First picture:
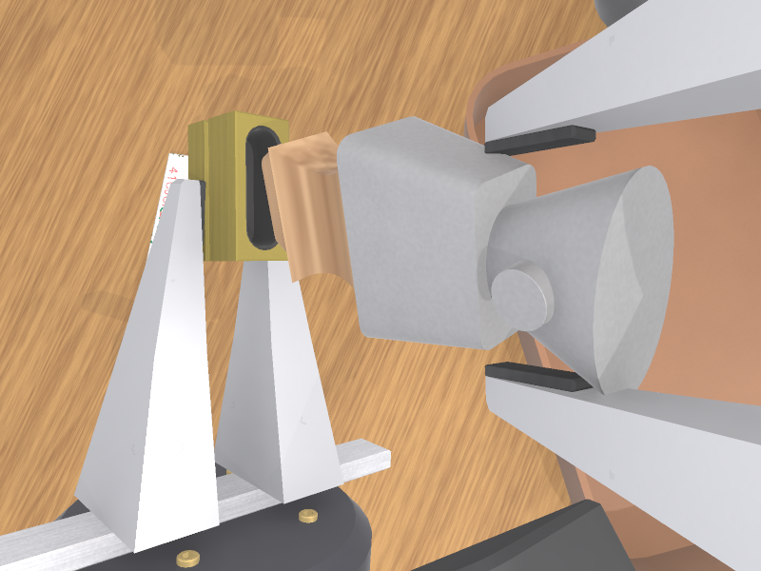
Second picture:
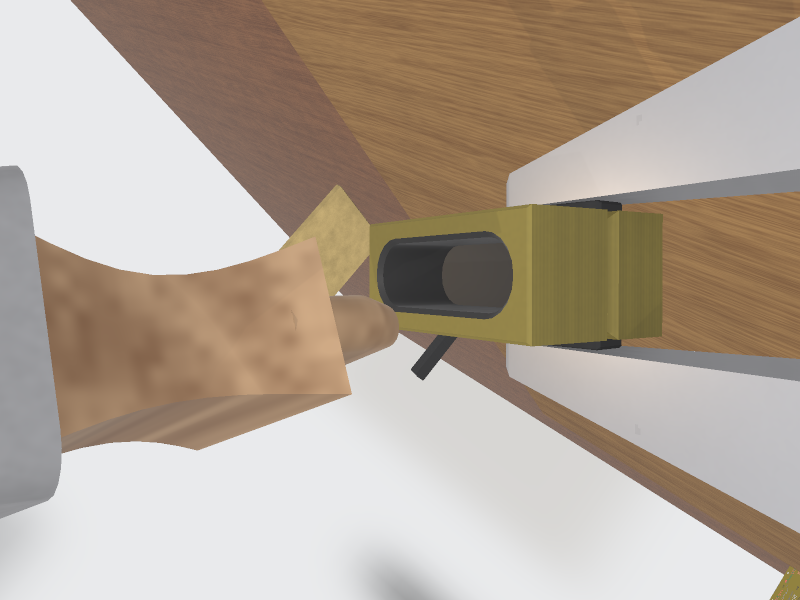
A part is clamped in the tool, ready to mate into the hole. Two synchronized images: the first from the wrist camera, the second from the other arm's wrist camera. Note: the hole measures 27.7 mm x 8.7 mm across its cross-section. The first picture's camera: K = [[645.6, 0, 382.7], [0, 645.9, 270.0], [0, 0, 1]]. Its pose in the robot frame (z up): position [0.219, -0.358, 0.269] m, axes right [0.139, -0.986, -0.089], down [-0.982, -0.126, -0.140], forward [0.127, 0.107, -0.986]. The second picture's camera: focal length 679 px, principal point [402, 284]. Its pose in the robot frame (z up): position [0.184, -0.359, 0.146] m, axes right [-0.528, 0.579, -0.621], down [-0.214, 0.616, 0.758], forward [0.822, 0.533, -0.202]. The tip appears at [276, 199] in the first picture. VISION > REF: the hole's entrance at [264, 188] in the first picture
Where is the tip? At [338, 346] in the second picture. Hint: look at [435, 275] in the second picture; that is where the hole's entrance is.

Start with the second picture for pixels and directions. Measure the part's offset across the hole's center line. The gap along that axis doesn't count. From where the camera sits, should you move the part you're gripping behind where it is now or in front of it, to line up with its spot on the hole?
Behind
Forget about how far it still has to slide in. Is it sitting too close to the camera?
Yes
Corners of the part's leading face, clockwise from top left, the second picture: [285, 351], [391, 299], [402, 341], [293, 386]
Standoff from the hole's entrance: 16 mm
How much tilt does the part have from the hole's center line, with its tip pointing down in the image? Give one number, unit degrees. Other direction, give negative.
-0.9
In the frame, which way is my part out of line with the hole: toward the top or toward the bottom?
bottom
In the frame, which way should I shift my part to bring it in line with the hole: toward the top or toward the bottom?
top
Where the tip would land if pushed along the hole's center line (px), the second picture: [455, 339]
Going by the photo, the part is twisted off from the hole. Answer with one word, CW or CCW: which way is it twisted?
CCW
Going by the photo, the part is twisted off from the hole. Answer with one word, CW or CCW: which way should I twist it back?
CW
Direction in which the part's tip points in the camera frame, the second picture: [0.71, -0.01, 0.71]
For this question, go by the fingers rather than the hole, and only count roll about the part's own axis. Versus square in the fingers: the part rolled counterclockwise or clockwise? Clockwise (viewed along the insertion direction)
Counterclockwise
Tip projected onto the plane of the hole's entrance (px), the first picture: [235, 204]
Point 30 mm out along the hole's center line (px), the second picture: [195, 275]
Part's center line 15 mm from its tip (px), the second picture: [213, 359]
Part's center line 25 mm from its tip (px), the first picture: [355, 219]
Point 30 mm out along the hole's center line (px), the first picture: [349, 175]
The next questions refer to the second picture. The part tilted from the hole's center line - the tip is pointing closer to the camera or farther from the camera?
Farther
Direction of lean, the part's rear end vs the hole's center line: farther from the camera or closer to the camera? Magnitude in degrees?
12.3° closer
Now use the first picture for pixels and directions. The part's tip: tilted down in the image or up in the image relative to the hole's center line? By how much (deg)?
12.1° up
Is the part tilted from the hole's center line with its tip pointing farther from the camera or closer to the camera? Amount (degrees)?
2.4° farther
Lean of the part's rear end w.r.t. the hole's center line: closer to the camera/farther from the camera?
Closer
